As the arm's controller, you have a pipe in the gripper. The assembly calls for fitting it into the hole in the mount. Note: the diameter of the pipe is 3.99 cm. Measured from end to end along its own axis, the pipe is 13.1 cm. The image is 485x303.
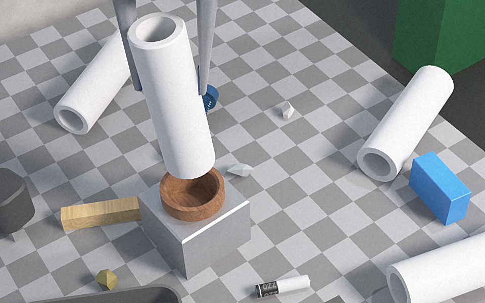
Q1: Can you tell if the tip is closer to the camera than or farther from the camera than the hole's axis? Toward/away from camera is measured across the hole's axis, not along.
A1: farther
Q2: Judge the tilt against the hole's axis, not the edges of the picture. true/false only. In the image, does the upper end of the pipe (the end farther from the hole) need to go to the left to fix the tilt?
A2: false
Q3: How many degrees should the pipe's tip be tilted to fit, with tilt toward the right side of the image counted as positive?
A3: -6°
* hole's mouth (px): (191, 185)
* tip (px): (190, 160)
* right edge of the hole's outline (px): (217, 182)
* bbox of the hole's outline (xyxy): [166, 167, 217, 205]
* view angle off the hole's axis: 41 deg
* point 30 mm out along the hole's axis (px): (188, 160)
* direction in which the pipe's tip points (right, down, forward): [0.13, 0.68, 0.72]
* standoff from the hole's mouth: 26.2 mm
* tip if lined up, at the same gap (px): (189, 164)
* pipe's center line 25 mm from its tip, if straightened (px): (187, 138)
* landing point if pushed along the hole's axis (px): (193, 182)
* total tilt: 6 deg
